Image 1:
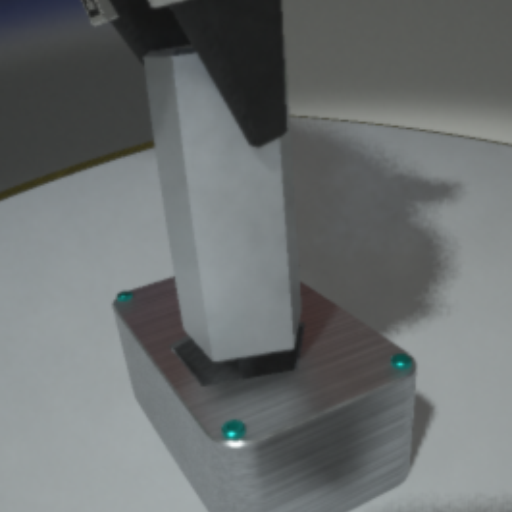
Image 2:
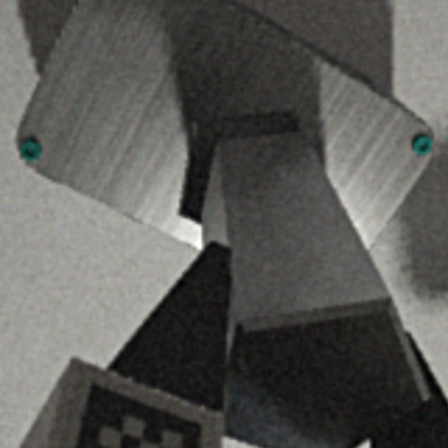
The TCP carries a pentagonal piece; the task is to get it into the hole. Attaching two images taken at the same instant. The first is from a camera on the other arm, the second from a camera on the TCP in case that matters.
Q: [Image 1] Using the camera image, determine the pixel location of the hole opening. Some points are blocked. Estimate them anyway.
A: [240, 345]

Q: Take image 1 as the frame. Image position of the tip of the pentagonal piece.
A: [246, 332]

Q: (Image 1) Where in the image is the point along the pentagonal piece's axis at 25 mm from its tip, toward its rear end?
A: [236, 245]

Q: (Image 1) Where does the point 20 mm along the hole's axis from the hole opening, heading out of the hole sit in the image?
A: [232, 278]

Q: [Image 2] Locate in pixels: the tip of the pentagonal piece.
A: [265, 189]

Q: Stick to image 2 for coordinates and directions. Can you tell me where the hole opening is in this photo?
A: [252, 180]

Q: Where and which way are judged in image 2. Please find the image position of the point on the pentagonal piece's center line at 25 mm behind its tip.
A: [277, 235]

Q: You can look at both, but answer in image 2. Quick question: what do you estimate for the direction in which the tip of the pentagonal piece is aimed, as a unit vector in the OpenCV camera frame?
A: [-0.17, -0.43, 0.89]

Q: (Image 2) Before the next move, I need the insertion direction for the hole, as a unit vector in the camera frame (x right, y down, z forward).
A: [-0.17, -0.43, 0.89]

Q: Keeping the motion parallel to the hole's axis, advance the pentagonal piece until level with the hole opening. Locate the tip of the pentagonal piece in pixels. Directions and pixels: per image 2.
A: [263, 181]

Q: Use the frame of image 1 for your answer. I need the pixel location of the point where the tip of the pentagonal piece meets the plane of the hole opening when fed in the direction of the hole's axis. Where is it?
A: [248, 347]

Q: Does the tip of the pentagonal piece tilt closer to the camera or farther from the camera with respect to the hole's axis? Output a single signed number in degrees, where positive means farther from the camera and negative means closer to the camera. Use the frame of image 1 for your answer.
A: 0

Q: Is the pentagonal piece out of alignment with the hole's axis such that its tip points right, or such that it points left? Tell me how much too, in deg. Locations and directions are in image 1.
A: 0°

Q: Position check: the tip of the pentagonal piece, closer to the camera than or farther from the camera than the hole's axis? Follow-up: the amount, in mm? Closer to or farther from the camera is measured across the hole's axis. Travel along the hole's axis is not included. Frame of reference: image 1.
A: 2.0 mm closer

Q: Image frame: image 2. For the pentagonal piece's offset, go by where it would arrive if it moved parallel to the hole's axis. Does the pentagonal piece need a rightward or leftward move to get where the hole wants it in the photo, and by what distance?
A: Leftward, 2.6 mm

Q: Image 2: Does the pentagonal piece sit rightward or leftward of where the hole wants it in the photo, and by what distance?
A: Rightward, 2.6 mm
